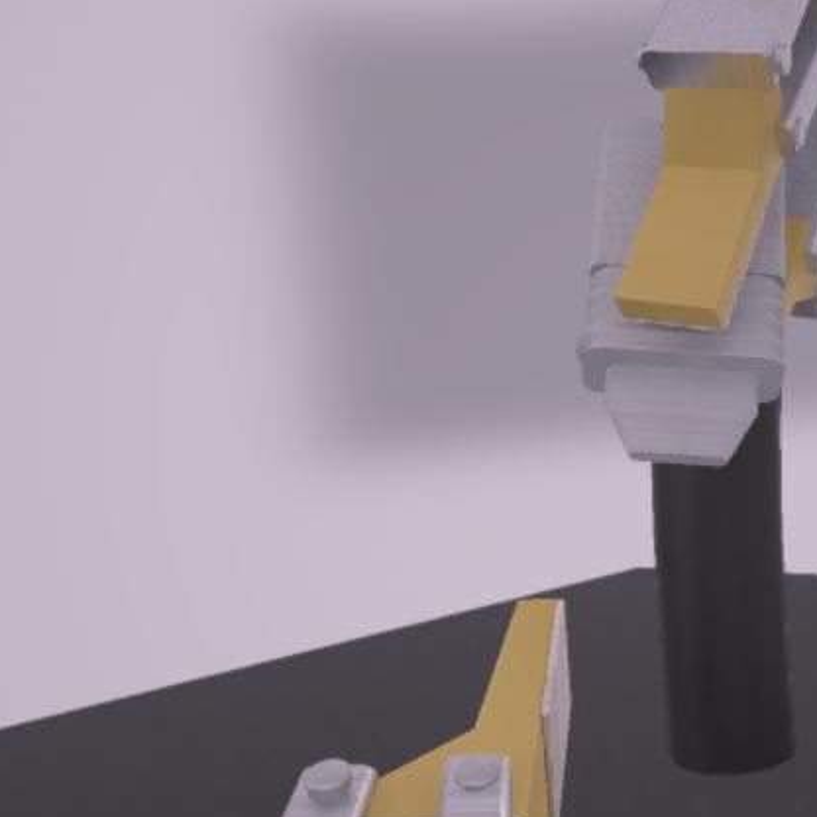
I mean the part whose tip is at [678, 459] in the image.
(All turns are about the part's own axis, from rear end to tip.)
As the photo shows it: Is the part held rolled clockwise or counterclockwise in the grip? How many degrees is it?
18 degrees clockwise

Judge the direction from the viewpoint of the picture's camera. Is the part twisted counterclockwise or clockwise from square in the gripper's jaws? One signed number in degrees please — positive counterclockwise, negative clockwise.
-18

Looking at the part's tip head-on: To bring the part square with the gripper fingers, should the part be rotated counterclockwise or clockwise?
Counterclockwise

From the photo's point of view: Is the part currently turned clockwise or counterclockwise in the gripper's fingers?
Clockwise
